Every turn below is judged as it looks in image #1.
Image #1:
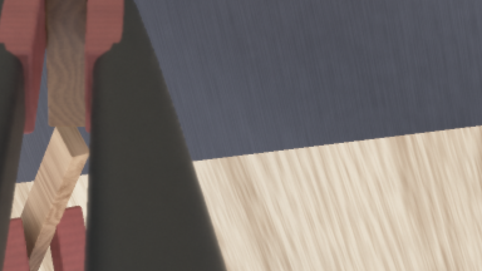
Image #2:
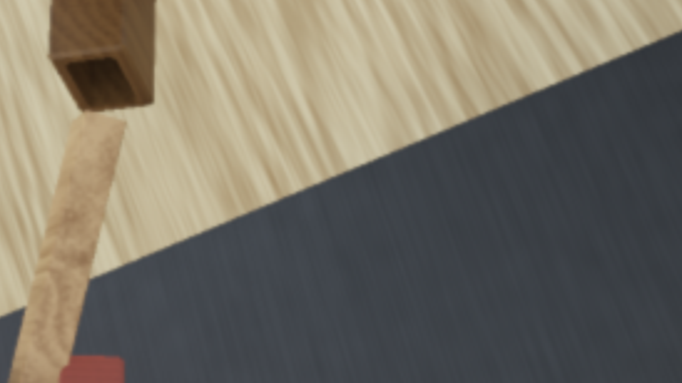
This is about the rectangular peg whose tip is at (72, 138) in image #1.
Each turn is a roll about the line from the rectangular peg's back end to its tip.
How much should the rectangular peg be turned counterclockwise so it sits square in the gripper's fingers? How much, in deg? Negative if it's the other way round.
-12
